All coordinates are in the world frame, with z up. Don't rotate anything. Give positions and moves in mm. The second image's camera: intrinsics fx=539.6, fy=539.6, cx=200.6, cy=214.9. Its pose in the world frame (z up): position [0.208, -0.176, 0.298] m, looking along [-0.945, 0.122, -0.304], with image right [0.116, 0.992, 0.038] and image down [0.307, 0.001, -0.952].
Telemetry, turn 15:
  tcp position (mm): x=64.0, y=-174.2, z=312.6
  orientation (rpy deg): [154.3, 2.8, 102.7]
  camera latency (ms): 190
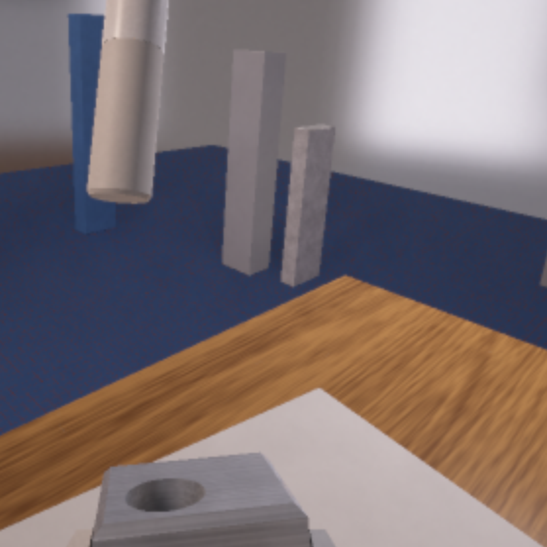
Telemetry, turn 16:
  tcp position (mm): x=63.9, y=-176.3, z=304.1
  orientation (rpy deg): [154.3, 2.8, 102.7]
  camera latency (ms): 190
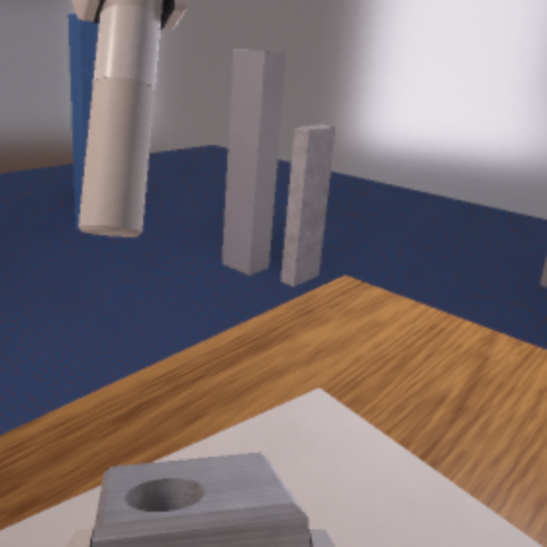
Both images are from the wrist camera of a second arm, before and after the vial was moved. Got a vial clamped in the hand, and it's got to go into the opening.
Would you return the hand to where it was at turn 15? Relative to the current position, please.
x=0.1, y=2.1, z=8.5
